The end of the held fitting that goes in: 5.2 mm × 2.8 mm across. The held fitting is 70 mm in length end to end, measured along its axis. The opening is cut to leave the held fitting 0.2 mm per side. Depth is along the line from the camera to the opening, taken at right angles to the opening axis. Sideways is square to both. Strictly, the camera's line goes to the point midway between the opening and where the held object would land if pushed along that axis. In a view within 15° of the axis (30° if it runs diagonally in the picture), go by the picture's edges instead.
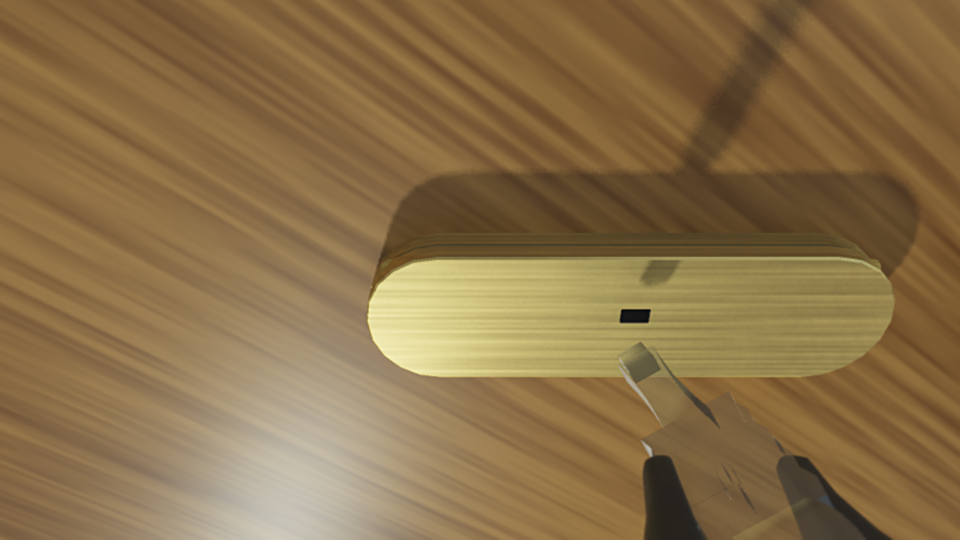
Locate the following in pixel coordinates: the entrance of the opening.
[635, 316]

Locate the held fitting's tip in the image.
[631, 353]

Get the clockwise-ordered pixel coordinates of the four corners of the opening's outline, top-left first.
[621, 309], [650, 309], [648, 322], [620, 322]

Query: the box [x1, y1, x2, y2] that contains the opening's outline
[620, 309, 650, 322]

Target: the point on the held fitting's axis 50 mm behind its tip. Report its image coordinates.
[756, 511]

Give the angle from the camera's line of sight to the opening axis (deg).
38°

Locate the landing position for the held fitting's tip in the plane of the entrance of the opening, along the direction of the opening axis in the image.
[624, 327]

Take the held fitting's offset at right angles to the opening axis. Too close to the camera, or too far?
Too far.

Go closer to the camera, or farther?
Closer.

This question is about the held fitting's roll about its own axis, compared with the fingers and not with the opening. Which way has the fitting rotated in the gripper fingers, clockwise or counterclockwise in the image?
Counterclockwise

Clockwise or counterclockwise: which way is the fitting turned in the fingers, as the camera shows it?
counterclockwise

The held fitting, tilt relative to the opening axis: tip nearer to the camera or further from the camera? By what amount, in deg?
further, 15°

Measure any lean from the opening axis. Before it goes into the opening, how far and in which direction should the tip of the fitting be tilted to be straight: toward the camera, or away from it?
15° toward the camera

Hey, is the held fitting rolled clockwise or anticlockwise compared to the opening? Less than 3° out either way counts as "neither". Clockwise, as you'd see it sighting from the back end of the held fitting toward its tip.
anticlockwise

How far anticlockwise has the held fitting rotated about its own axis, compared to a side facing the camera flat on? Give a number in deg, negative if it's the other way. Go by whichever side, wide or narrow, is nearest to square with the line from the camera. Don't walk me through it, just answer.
-9

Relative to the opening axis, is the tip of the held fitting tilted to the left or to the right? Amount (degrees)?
left, 10°

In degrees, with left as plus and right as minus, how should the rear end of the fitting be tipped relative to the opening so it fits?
+10°
